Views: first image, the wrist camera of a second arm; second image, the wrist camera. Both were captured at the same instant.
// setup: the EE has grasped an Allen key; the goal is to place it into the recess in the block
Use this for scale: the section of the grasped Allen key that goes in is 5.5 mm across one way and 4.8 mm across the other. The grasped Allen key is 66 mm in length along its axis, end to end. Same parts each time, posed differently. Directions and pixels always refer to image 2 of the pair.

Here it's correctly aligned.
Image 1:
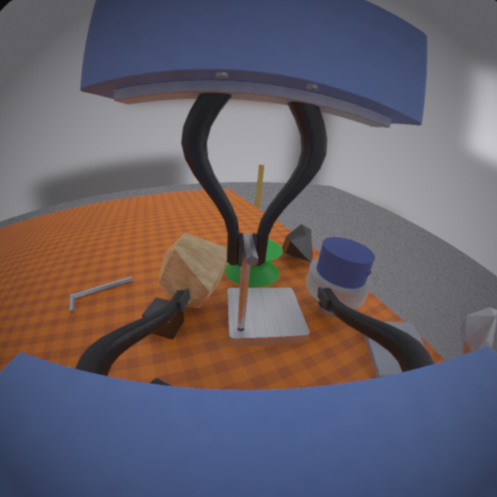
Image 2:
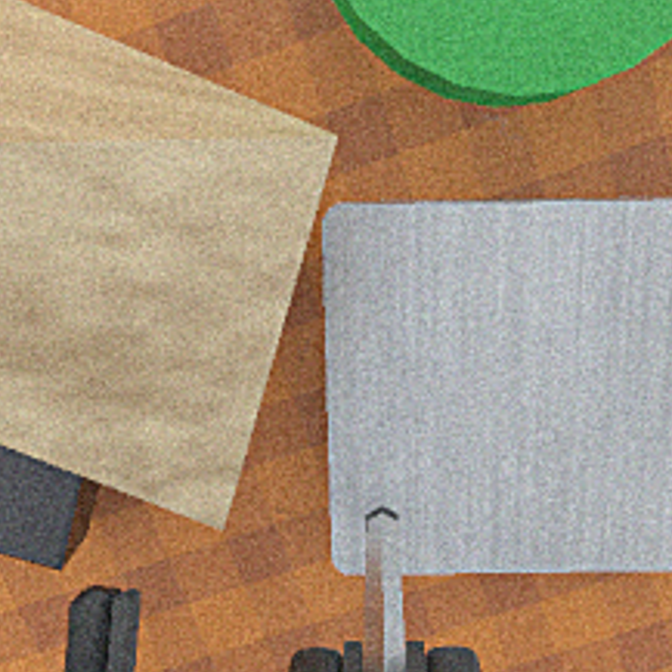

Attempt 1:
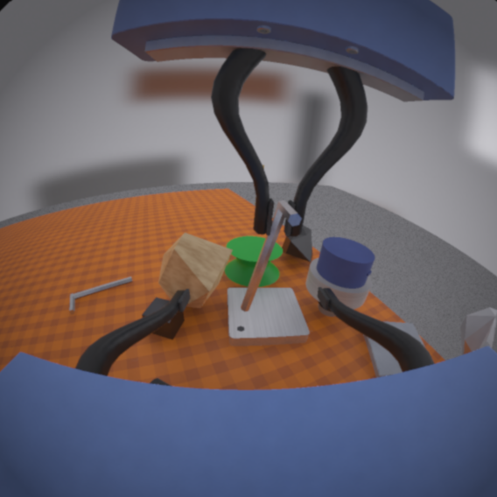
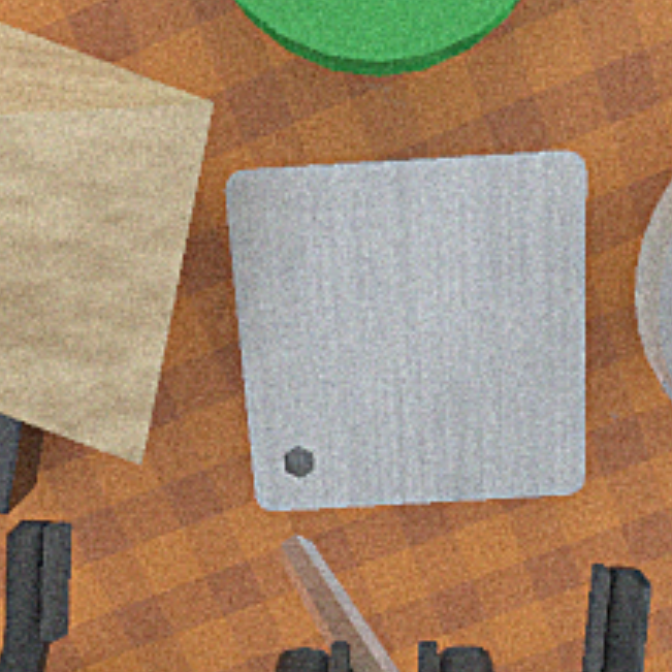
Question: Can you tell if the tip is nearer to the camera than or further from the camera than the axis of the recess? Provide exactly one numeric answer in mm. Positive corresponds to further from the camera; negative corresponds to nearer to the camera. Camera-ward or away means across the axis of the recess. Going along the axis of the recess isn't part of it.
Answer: 6.7

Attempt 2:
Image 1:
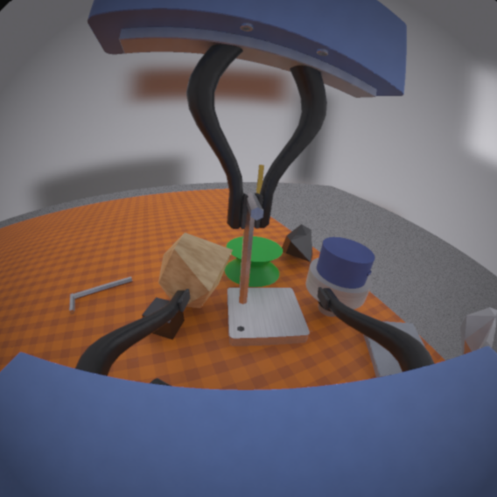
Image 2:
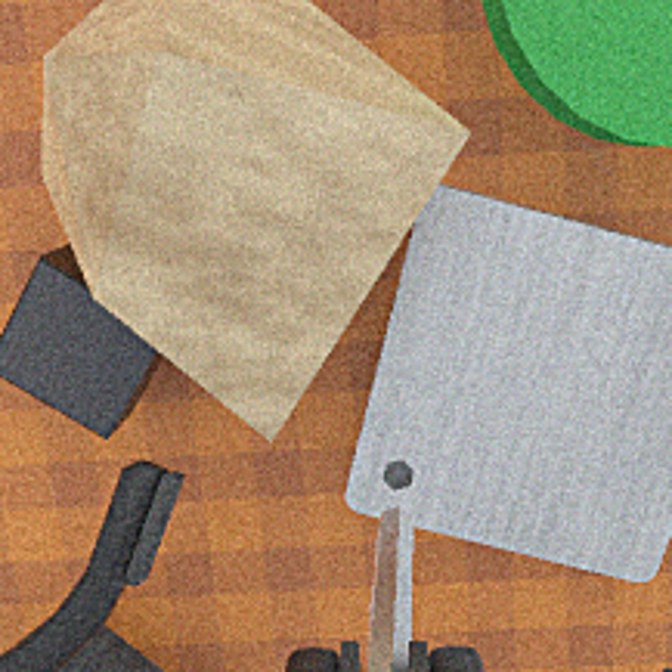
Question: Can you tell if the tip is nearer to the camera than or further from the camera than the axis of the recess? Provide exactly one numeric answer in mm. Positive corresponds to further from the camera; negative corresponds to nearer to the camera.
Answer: 0.0

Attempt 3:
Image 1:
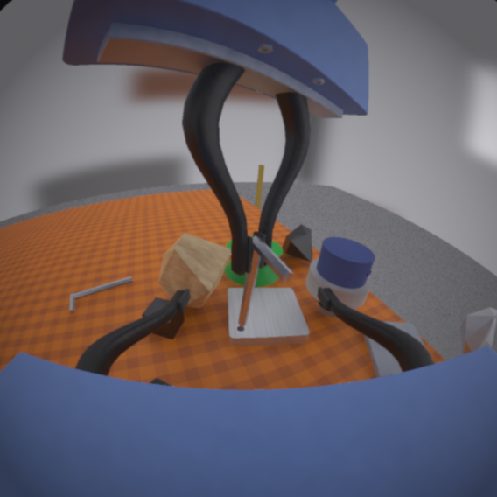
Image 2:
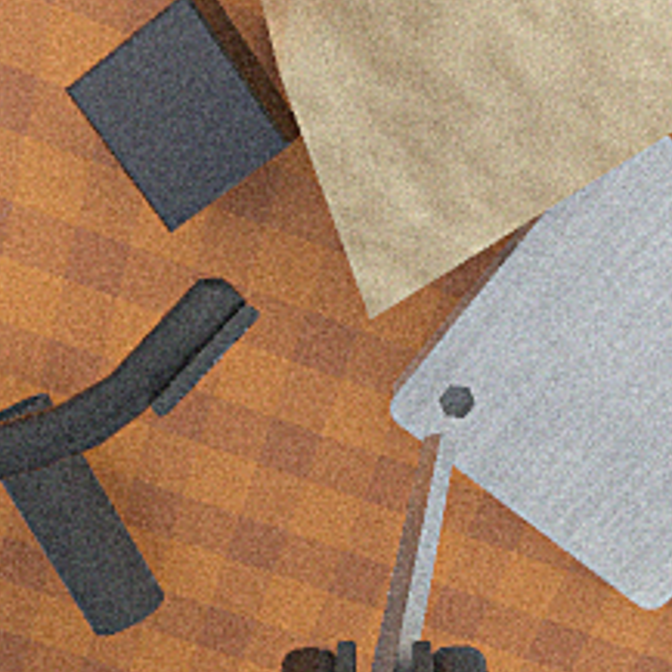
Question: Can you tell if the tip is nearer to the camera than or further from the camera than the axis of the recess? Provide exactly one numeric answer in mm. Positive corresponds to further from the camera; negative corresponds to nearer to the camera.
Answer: 3.6
